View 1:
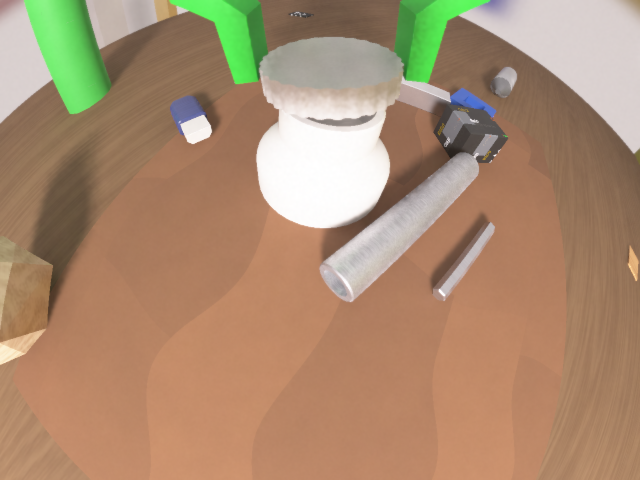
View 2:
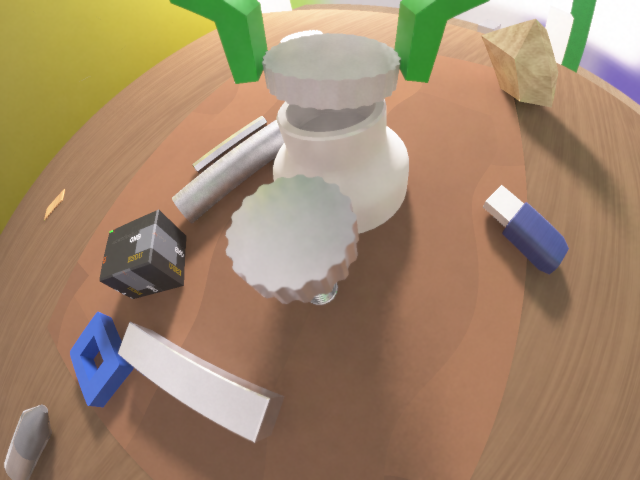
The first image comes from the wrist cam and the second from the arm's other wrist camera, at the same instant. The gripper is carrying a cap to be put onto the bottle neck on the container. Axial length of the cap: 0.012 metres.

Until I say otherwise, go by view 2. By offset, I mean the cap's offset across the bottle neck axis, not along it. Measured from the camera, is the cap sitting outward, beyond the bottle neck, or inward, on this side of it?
Outward
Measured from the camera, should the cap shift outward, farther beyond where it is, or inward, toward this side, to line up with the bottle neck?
Inward
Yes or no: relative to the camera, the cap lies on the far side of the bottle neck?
Yes
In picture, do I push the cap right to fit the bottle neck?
No
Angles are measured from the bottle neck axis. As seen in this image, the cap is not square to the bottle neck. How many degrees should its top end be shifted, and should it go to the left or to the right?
8 degrees, to the left
